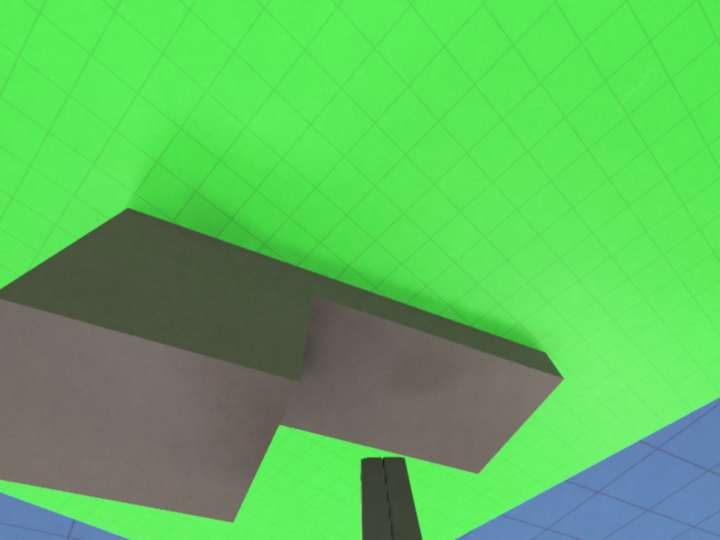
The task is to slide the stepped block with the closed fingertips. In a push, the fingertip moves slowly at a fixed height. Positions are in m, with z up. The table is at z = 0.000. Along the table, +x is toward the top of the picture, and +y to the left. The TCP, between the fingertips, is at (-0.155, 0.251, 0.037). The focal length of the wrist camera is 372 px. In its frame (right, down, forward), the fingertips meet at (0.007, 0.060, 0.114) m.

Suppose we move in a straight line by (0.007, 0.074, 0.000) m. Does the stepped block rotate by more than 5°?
Yes
